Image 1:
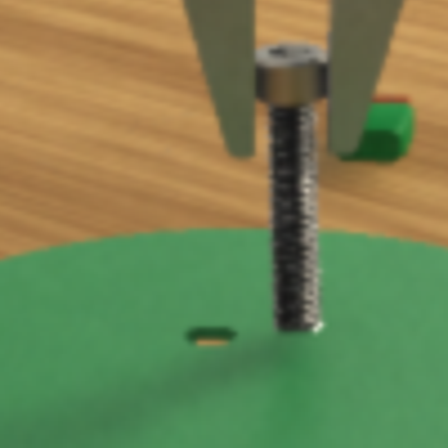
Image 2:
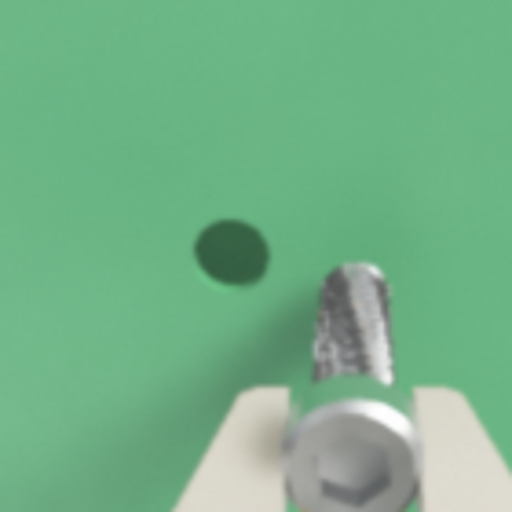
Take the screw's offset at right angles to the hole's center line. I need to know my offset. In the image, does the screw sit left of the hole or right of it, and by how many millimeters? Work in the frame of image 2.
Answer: Right of it, 14.0 mm
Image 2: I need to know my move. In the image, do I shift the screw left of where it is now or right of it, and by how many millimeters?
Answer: Left of it, 14.0 mm
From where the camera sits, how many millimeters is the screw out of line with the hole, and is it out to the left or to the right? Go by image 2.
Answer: 14.0 mm, to the right
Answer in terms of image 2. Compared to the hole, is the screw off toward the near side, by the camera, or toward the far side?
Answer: Toward the far side, 2.4 mm.
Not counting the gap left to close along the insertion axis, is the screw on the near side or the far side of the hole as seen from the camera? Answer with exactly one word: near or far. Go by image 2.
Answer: far
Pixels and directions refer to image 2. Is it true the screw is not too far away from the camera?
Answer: No
